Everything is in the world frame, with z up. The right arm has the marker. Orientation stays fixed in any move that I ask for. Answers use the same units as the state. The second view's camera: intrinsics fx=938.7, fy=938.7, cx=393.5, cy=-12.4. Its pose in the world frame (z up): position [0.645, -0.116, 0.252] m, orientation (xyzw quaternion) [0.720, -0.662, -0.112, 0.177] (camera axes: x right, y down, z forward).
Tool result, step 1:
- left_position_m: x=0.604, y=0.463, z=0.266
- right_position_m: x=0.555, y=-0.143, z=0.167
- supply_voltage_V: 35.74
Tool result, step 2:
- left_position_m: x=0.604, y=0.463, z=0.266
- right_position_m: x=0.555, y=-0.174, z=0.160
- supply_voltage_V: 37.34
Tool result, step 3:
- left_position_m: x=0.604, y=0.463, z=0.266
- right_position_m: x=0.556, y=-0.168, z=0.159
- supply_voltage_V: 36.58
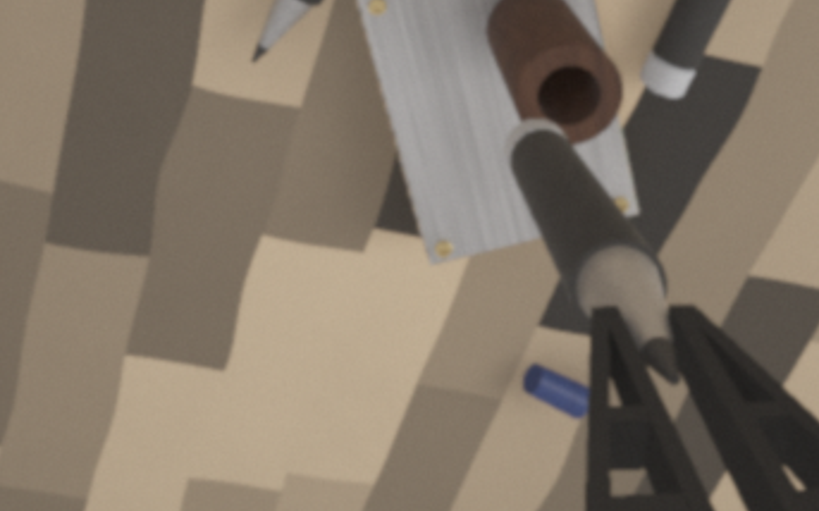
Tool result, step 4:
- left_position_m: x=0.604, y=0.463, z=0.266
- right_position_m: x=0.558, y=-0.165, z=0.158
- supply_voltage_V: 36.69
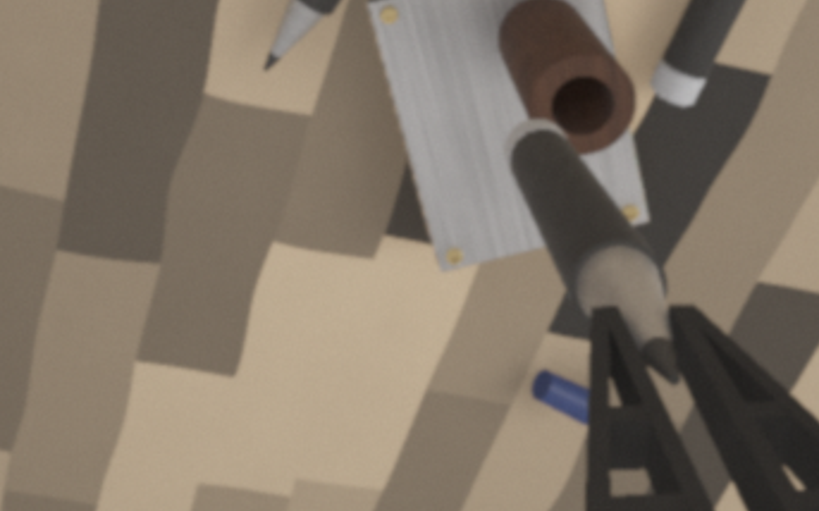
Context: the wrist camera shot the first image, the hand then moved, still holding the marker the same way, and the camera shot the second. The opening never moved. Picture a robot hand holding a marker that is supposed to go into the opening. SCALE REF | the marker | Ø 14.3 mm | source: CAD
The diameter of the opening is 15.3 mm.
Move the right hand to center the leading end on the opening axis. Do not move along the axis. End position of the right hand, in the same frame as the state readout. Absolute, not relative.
x=0.564, y=-0.178, z=0.158
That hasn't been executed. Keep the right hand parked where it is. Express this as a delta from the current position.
x=0.000, y=0.000, z=0.000
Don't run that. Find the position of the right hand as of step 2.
x=0.555, y=-0.174, z=0.160
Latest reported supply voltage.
36.69 V
